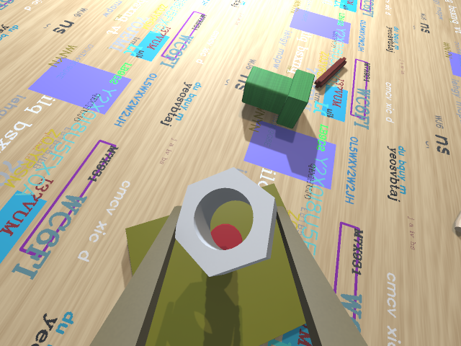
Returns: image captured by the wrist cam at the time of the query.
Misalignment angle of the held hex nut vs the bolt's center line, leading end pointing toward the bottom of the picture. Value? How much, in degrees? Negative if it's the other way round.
-2
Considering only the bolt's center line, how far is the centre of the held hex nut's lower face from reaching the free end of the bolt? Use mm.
Unclear when looking along the axis: probably 31 to 47 mm. A side view would help.
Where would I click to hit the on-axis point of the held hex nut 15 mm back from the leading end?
(226, 219)
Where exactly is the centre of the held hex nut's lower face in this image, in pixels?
(234, 225)
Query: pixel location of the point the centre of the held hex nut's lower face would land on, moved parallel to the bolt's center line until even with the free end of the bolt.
(226, 238)
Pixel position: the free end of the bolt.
(225, 241)
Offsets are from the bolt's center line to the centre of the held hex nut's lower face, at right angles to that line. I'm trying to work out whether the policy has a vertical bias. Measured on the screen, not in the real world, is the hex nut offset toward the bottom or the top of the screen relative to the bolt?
Top
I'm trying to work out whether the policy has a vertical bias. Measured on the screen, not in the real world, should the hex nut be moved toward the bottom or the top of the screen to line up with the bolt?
Bottom
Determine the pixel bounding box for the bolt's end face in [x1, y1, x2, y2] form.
[209, 224, 241, 258]
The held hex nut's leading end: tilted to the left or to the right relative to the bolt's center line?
right
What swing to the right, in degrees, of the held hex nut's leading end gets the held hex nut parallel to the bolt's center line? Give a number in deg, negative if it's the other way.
-20
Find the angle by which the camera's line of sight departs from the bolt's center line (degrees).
9
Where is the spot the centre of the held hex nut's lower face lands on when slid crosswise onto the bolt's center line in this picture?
(232, 228)
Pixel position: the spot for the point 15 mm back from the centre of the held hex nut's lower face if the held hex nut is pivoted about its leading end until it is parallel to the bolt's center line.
(238, 218)
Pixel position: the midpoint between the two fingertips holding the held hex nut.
(228, 208)
